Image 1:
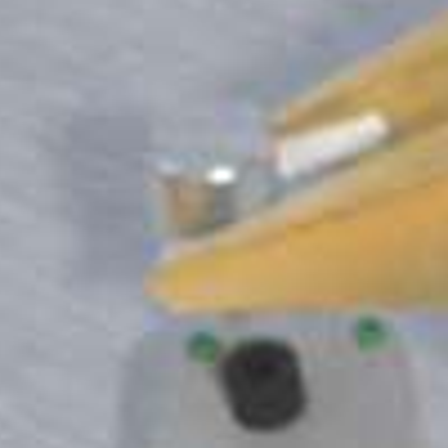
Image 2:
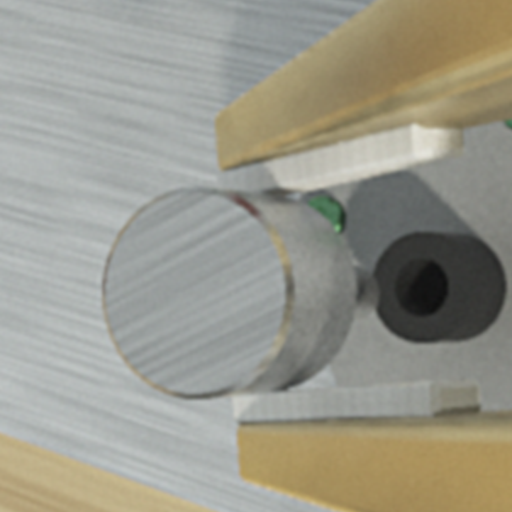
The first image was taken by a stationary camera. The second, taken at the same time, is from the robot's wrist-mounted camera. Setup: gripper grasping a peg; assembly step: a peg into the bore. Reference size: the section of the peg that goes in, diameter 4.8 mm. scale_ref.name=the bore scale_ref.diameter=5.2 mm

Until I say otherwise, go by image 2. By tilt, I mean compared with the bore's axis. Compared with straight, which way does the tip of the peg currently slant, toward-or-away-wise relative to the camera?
Away from the camera
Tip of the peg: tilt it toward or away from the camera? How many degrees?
Toward, 6.1°
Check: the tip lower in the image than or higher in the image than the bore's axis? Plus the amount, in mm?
0.6 mm lower
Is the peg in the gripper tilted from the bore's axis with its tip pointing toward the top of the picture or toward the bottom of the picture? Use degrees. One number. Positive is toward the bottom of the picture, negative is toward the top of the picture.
0.0
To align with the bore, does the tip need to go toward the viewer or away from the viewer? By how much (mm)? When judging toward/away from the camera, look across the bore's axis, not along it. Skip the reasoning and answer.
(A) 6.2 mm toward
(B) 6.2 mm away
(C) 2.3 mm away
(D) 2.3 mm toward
D
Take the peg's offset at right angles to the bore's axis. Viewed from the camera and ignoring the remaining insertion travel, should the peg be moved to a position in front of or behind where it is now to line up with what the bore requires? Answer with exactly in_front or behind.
in_front
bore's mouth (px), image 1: (260, 365)
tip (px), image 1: (230, 315)
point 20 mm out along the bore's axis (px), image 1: (233, 250)
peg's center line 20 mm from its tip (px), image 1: (218, 201)
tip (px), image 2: (352, 293)
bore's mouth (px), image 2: (421, 287)
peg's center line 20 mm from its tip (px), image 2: (257, 293)
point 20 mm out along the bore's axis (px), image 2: (313, 286)
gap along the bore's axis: 8.7 mm
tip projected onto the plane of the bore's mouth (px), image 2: (397, 293)
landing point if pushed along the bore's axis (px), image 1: (242, 364)
